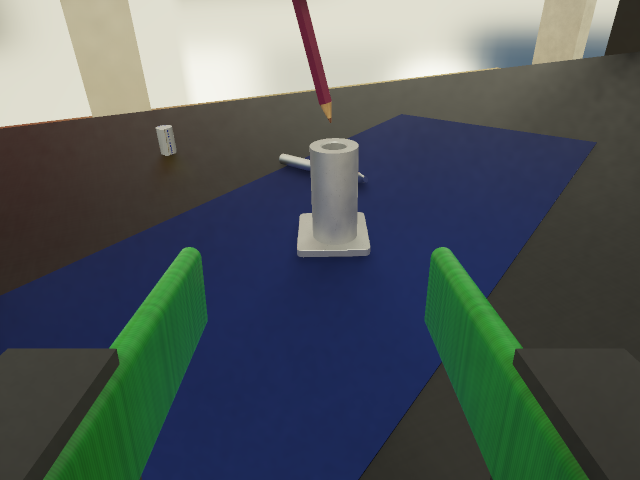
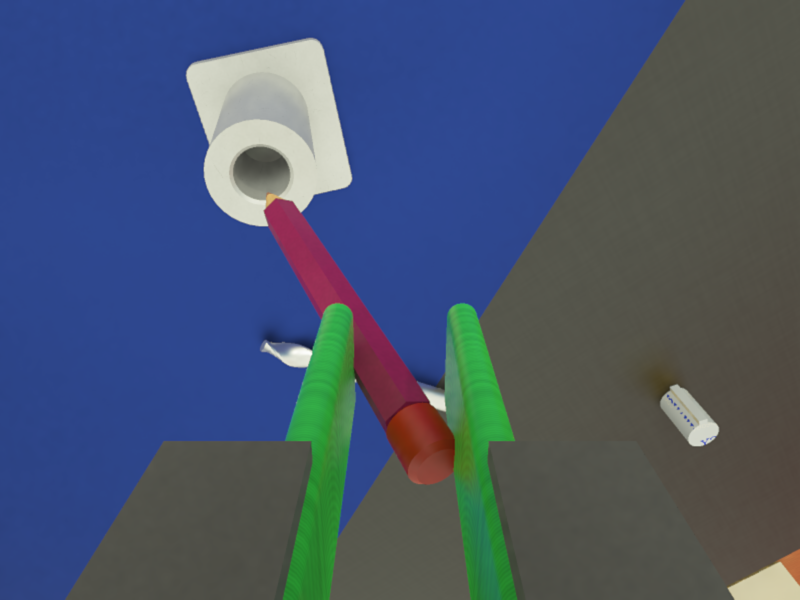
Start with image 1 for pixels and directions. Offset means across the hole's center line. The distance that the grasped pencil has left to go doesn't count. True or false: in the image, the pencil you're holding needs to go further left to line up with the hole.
False
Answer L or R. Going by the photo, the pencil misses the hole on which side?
L
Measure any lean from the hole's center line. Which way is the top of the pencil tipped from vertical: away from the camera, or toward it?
away
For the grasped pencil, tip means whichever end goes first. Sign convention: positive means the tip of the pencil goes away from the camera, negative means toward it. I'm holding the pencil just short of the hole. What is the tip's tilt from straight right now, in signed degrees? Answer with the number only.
-6.0
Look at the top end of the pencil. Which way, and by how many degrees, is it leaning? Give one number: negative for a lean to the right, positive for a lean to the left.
+14.0°
